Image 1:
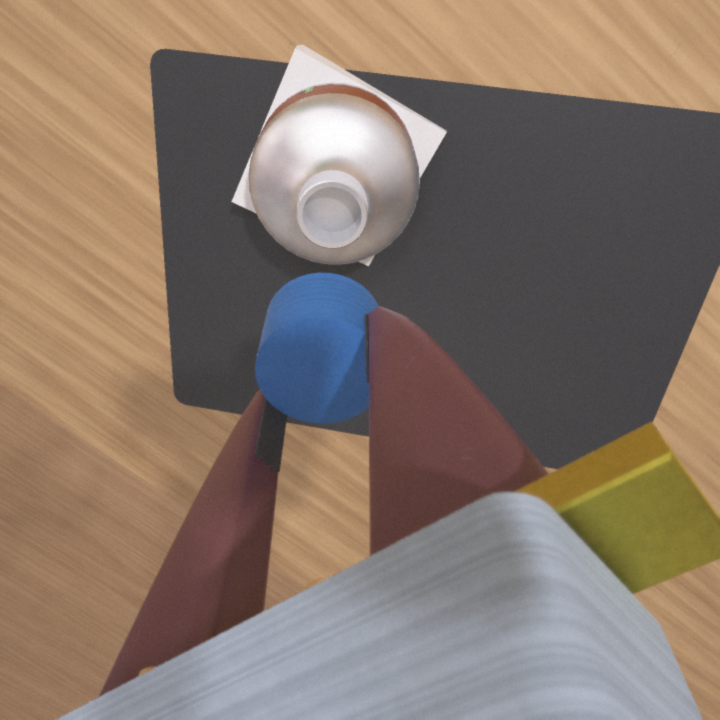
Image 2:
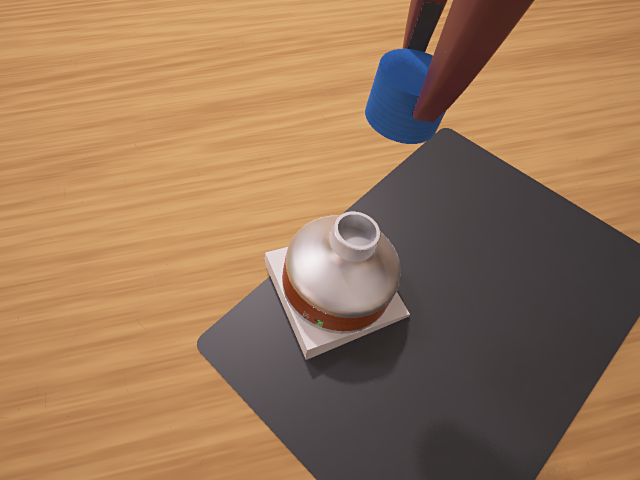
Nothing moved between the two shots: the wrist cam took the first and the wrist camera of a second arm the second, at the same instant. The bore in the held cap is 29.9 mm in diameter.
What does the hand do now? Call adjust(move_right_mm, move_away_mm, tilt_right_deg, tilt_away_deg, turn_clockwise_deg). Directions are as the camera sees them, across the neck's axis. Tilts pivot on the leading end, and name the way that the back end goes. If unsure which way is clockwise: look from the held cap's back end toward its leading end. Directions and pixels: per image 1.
adjust(-0.1, -0.1, 0, 0, 0)
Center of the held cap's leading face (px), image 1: x=324, y=324
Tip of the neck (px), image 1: x=332, y=216
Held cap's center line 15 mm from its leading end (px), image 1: x=322, y=353
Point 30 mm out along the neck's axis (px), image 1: x=329, y=247
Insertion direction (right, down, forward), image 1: [0.00, -0.57, 0.82]
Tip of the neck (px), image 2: x=357, y=229
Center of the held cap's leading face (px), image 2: x=400, y=118
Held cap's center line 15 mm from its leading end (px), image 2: x=411, y=91
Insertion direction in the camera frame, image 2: [-0.17, 0.59, 0.79]
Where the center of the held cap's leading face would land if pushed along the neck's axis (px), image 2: x=357, y=229
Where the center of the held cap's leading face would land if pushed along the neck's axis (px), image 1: x=332, y=216
